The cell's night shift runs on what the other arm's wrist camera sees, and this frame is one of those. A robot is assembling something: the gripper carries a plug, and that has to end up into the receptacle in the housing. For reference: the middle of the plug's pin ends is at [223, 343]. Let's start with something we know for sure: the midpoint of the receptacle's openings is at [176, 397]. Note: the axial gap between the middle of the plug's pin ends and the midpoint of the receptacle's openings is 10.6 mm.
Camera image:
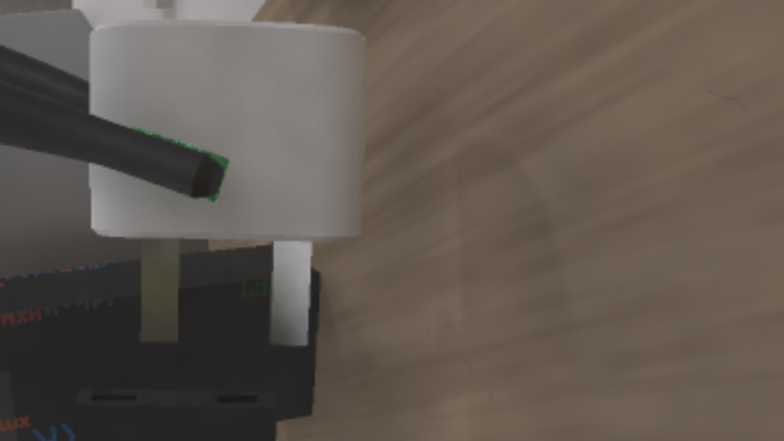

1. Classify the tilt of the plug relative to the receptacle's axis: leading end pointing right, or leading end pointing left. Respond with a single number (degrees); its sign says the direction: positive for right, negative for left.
0

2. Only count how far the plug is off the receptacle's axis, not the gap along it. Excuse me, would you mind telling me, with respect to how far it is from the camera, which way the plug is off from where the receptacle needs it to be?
Too near the camera

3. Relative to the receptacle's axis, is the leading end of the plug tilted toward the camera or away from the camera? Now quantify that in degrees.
0 degrees

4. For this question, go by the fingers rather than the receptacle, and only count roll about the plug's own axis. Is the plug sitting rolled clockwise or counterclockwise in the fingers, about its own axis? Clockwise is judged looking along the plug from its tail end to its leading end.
counterclockwise

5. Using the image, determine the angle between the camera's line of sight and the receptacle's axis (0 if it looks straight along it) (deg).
75

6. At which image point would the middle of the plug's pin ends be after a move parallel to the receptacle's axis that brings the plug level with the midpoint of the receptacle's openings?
[221, 402]

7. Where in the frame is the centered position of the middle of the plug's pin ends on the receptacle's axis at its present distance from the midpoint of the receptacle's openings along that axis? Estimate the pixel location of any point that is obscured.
[176, 339]

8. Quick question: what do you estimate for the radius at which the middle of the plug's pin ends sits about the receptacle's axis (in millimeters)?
8.5
